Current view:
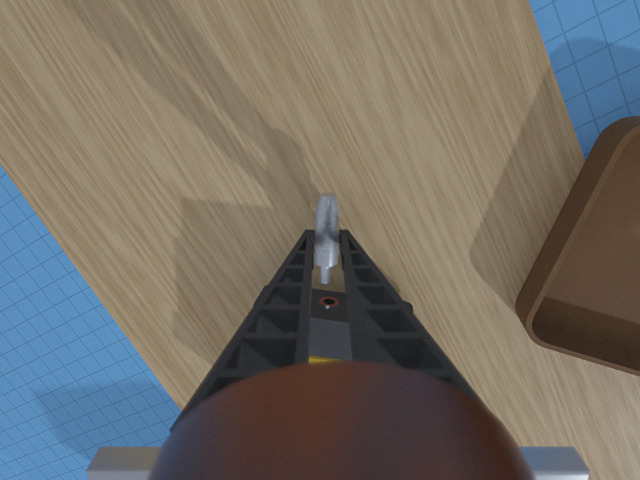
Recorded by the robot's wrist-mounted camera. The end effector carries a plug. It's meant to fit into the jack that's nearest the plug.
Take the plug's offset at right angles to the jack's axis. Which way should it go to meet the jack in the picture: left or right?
Right

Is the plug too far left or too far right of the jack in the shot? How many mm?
Left, 2.7 mm

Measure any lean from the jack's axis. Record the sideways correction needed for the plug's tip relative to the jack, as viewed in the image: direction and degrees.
Left, 2°
